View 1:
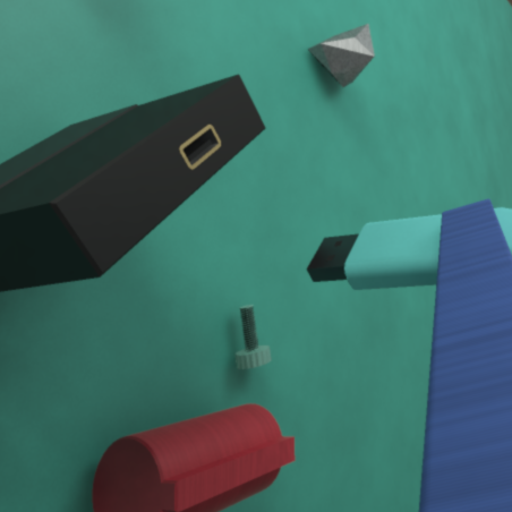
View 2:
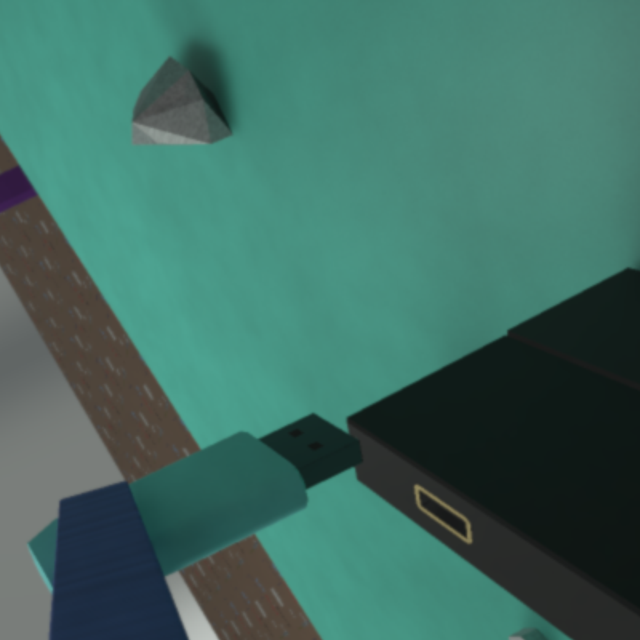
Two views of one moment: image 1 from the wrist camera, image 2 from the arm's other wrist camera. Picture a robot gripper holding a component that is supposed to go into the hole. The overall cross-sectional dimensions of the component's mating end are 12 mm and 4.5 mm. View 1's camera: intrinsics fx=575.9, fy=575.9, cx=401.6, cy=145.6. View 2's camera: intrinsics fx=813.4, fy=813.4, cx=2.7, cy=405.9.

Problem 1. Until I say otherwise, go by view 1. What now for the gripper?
Swing the component's tail end 2° up in the image, pivoting on its tip. Roll it 4° clockwise, as seen from its tail end. Shift the component 33.6 mm up in the image and 10.4 mm toward the camera. Then guide it straight in.
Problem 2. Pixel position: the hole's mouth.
(201, 146)
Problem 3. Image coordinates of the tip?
(318, 259)
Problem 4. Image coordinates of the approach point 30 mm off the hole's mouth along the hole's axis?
(297, 121)
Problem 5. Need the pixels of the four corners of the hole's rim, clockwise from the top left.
(182, 149), (210, 127), (218, 143), (191, 165)
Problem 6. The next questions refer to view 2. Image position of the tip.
(338, 436)
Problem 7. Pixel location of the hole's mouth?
(442, 513)
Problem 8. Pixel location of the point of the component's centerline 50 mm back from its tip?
(63, 568)
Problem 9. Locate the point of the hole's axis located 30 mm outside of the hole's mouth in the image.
(308, 585)
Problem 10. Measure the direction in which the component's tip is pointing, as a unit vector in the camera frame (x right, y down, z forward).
[0.91, -0.41, 0.10]
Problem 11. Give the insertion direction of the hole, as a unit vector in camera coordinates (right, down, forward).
[0.89, -0.44, 0.08]
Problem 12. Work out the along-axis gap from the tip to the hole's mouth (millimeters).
21.6 mm
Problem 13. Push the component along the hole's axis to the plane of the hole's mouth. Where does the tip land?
(450, 377)
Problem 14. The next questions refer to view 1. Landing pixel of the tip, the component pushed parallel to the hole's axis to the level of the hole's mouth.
(251, 268)
